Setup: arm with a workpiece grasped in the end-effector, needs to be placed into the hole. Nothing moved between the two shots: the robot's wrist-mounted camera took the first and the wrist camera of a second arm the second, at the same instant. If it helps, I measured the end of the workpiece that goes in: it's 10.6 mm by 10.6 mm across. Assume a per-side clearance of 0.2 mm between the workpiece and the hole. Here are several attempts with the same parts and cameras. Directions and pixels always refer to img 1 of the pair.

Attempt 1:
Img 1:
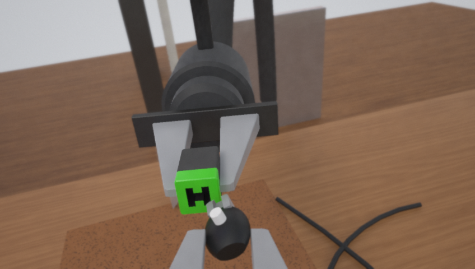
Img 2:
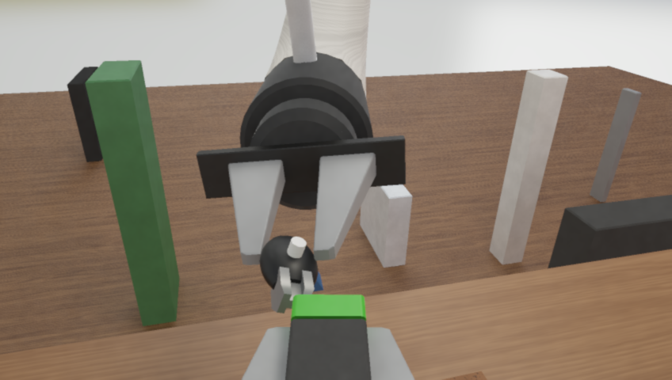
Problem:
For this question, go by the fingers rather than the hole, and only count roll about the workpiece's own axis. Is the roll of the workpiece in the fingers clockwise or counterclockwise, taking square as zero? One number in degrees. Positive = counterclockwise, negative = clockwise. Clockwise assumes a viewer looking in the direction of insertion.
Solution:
24
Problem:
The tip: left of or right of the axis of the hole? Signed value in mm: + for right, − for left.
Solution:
11
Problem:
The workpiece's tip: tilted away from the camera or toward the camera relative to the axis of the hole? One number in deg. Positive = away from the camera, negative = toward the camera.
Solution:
2

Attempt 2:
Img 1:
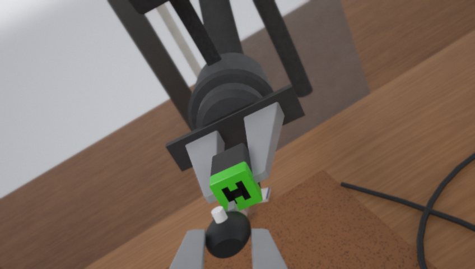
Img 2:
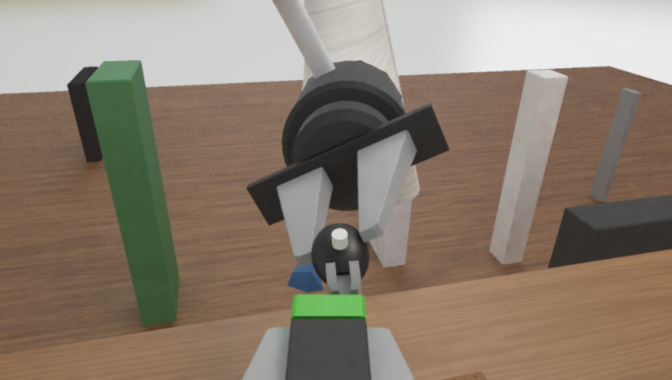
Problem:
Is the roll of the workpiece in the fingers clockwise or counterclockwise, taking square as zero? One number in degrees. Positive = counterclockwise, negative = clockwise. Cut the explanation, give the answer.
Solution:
24
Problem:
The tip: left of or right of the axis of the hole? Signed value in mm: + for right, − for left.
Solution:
-4
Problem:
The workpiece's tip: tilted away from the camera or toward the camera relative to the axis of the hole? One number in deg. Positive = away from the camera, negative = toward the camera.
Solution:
10

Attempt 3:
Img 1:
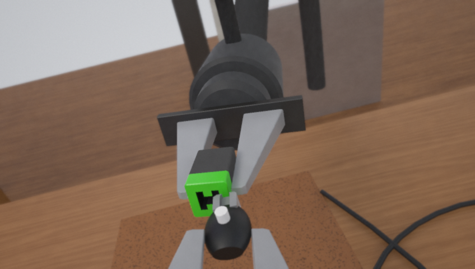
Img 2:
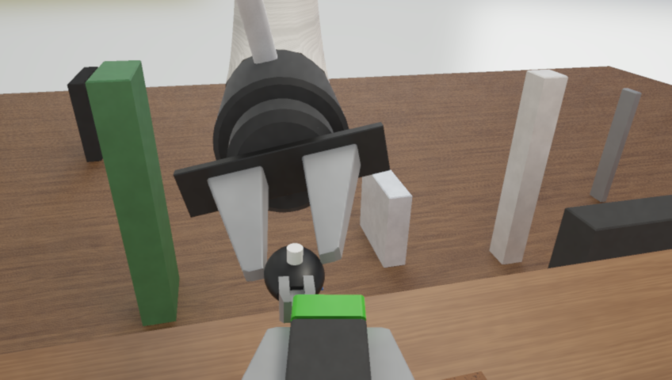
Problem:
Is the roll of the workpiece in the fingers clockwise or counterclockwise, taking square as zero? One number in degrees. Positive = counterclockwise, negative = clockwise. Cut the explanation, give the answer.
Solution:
14
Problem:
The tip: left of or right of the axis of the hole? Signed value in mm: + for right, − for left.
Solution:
8
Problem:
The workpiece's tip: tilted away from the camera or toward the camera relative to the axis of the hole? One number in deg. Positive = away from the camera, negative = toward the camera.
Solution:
-1
